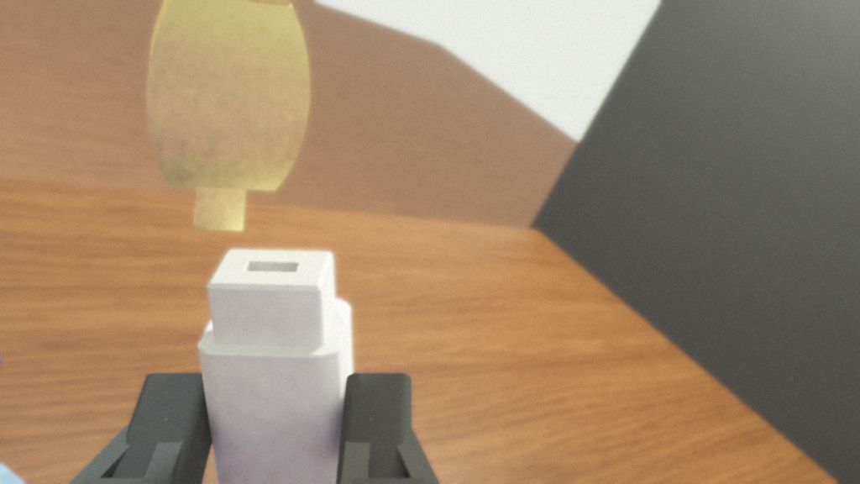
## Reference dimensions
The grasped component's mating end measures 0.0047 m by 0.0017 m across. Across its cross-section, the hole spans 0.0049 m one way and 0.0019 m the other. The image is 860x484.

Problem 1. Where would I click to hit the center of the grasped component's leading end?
(218, 226)

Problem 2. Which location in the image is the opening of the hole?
(271, 266)

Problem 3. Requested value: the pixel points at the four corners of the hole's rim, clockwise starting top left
(248, 261), (299, 262), (295, 271), (243, 270)

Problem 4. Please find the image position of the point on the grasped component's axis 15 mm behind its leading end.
(228, 82)

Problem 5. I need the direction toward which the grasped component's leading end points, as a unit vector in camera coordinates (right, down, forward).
[-0.18, 0.89, 0.43]

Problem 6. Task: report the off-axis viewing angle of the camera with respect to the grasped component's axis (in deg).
64°

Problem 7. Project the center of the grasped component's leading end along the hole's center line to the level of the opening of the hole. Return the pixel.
(220, 239)

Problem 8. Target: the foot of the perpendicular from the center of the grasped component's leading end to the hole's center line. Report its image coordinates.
(270, 252)

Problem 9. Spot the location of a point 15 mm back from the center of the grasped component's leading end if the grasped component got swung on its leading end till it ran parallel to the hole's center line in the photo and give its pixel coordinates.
(200, 79)

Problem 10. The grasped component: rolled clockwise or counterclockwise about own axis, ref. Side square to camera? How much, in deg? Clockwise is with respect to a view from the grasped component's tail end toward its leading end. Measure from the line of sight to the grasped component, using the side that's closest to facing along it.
Counterclockwise, 4°

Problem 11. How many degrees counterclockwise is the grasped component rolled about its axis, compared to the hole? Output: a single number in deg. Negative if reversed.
18

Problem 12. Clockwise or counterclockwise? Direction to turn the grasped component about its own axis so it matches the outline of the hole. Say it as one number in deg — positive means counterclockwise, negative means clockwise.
-18

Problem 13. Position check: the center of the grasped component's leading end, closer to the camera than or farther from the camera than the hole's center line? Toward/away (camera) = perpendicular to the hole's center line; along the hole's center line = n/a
Farther

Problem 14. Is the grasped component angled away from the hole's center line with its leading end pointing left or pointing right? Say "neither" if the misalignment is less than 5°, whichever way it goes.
Left
